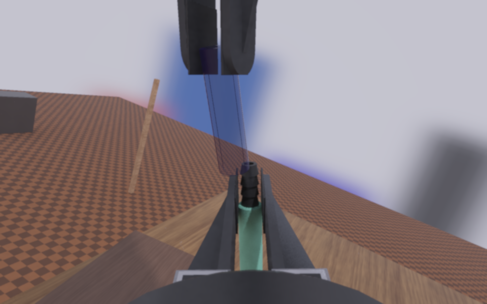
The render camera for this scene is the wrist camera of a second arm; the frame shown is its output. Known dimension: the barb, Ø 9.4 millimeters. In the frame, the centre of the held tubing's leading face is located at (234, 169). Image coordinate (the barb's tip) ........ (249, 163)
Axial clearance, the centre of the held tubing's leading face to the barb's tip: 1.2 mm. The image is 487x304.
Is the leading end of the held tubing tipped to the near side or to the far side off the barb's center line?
far side
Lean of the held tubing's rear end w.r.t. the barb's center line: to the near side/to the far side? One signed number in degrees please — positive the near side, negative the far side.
+7
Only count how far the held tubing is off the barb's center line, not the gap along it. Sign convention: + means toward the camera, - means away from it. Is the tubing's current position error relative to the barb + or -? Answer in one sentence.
The error is +.
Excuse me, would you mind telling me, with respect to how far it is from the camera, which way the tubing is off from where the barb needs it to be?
Too near the camera
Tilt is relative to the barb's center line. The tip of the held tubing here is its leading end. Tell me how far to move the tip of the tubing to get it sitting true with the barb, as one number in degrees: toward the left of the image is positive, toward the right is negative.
5°
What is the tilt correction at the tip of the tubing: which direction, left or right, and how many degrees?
Left, 5°
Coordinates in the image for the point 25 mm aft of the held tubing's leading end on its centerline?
(226, 116)
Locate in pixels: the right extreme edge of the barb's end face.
(256, 163)
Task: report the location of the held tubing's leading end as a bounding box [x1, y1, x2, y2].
[219, 162, 249, 176]
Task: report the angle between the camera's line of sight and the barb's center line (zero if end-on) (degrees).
71
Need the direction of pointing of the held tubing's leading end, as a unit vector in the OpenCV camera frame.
[0.12, 0.91, 0.40]
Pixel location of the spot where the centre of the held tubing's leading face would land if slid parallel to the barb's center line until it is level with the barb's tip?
(234, 171)
